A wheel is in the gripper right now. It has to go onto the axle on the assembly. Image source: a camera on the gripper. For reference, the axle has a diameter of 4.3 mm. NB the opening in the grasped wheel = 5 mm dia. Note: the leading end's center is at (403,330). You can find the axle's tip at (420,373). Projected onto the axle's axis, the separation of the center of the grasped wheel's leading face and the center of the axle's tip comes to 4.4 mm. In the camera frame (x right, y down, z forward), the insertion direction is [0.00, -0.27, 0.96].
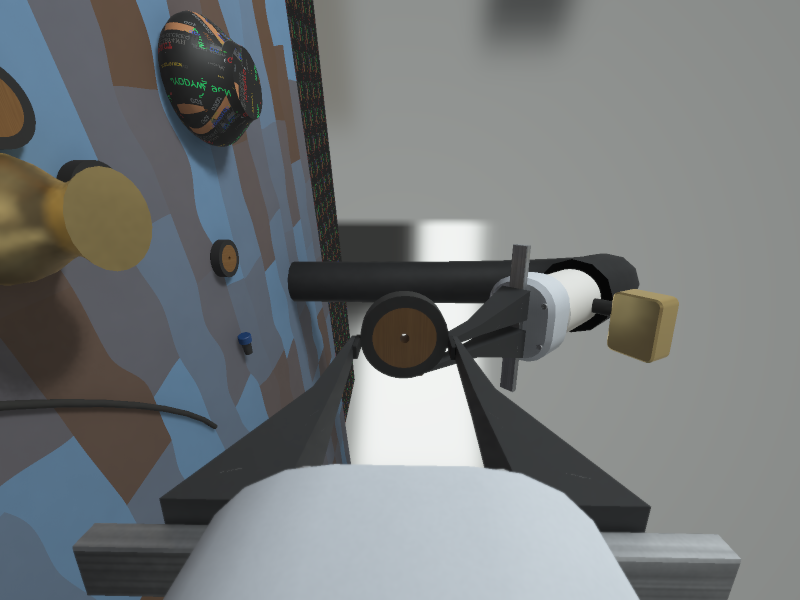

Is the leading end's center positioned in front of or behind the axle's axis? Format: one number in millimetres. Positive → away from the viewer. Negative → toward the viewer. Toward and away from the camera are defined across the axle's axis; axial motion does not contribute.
-28.5
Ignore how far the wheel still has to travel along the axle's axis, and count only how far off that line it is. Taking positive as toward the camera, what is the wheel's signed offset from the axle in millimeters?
+28.5 mm
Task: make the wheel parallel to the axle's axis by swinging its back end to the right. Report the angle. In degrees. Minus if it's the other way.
-2
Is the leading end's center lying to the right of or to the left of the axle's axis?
left
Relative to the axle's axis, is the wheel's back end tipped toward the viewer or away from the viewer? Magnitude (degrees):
0 degrees
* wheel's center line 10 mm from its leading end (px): (404,337)
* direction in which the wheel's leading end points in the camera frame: [-0.04, -0.27, 0.96]
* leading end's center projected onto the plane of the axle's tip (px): (403,328)
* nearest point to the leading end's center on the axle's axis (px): (420,377)
